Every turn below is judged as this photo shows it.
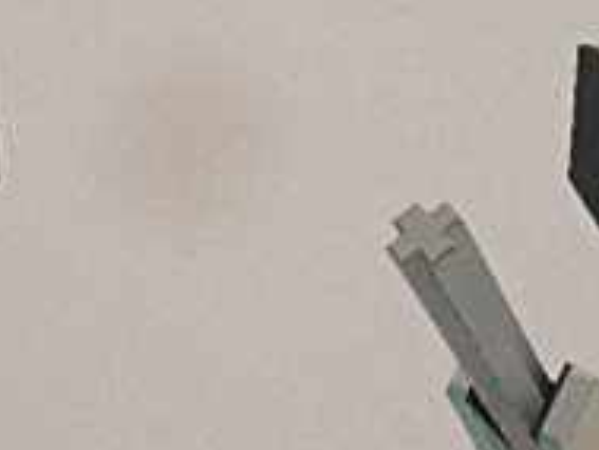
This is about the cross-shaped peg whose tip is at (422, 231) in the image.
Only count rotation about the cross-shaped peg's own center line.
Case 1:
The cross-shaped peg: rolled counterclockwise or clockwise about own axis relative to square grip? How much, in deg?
Clockwise, 22°
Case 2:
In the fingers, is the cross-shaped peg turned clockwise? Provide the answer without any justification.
Yes
